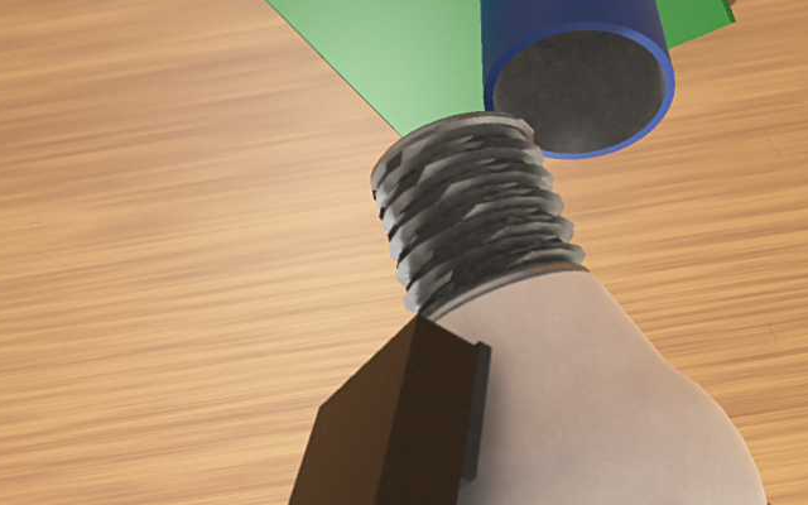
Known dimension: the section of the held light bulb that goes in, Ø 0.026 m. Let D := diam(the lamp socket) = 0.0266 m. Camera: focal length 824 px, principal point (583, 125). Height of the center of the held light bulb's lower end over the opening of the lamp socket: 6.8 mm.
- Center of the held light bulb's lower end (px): (452, 156)
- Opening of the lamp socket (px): (580, 96)
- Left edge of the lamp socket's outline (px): (493, 102)
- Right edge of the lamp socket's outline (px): (665, 91)
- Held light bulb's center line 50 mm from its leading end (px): (573, 496)
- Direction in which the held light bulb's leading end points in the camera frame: [-0.37, -0.82, 0.44]
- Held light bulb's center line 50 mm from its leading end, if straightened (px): (450, 503)
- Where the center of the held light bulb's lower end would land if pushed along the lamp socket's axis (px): (452, 123)
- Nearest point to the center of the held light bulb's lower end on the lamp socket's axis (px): (584, 129)
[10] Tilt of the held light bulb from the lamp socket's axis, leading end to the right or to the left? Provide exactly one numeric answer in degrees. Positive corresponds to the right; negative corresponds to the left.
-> -16
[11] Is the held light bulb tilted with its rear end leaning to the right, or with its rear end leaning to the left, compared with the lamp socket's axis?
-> Right
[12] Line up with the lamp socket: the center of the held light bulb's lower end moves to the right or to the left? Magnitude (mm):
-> Right, 19.9 mm
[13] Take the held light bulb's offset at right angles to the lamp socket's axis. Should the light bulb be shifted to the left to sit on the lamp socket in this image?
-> No
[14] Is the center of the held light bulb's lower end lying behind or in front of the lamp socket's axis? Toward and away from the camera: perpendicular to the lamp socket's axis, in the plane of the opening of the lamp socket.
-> Behind
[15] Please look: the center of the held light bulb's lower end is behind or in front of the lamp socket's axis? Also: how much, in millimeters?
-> Behind, 4.1 mm
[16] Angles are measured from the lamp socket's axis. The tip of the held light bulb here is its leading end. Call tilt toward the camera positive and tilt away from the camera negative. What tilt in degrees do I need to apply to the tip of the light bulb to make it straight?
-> -14°
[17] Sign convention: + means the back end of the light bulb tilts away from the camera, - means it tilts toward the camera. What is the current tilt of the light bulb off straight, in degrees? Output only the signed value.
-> +14
